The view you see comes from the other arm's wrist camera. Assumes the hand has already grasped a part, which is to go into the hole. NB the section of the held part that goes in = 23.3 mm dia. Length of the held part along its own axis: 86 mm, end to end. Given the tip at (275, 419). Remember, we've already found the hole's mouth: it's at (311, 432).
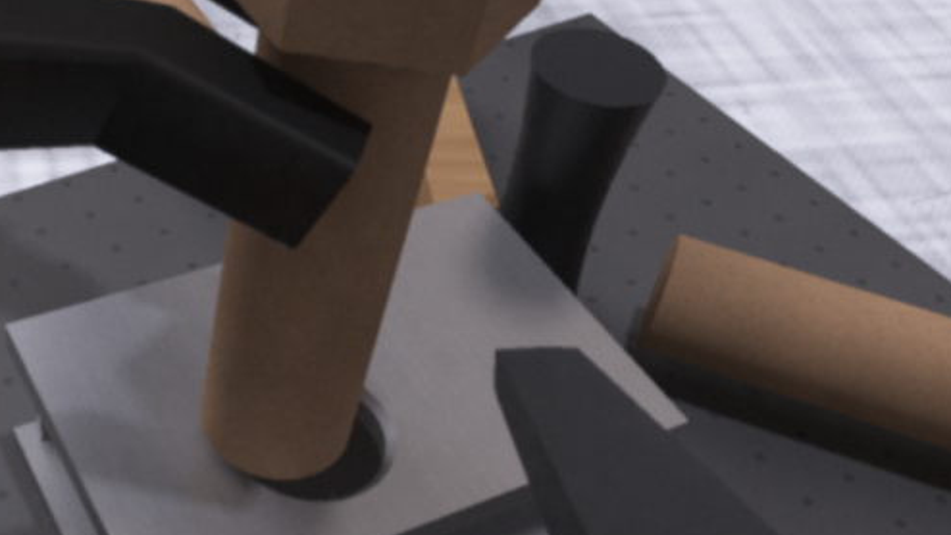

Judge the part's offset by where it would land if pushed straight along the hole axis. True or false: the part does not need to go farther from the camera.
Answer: True
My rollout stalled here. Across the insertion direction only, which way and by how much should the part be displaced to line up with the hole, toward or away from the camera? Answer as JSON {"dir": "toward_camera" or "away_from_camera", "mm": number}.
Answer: {"dir": "toward_camera", "mm": 0.6}
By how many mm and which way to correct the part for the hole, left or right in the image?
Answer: 5.9 mm right
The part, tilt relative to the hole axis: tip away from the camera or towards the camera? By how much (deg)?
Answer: Towards, 2 degrees
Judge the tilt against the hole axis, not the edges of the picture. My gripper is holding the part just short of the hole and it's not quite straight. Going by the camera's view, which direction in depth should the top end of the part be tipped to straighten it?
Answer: Toward the camera
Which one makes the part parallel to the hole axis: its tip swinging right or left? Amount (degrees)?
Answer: Right, 2 degrees
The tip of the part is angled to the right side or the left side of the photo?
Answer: It is angled to the left side.
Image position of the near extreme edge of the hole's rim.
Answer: (301, 493)
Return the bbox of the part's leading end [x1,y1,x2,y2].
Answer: [200, 364, 348, 479]
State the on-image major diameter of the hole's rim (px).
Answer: 153 px
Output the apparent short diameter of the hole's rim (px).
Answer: 118 px
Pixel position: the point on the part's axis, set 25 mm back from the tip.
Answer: (300, 303)
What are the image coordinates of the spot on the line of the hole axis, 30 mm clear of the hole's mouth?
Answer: (339, 295)
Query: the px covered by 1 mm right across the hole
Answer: 6.5
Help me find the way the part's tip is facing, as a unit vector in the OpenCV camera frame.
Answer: [-0.11, 0.70, 0.70]
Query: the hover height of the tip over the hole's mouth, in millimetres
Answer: 0.7 mm
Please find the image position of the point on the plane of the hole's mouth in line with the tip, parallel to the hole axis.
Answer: (274, 422)
